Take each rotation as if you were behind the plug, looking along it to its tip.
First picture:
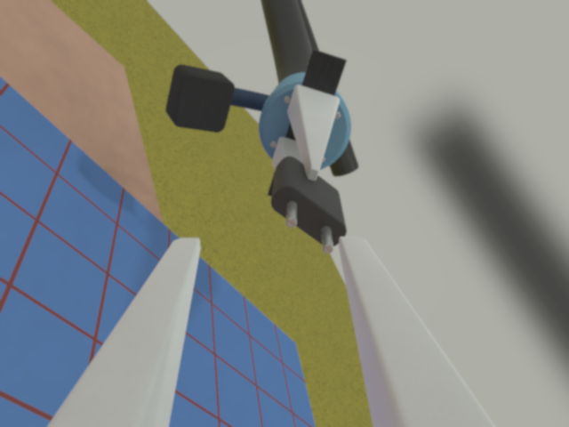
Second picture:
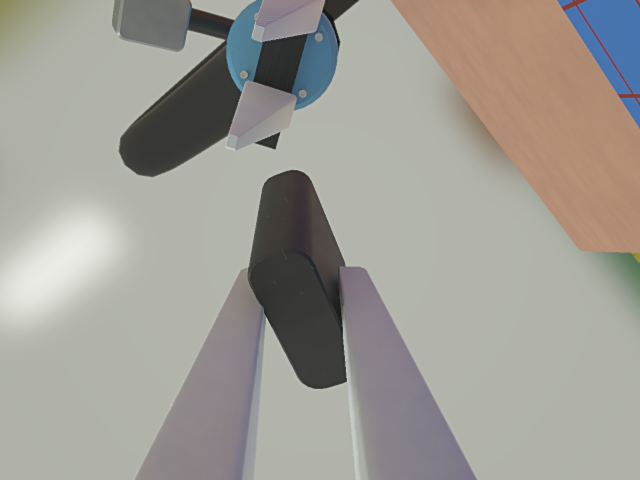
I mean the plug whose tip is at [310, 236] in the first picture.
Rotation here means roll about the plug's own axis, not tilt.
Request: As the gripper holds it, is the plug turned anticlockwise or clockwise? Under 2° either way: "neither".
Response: anticlockwise
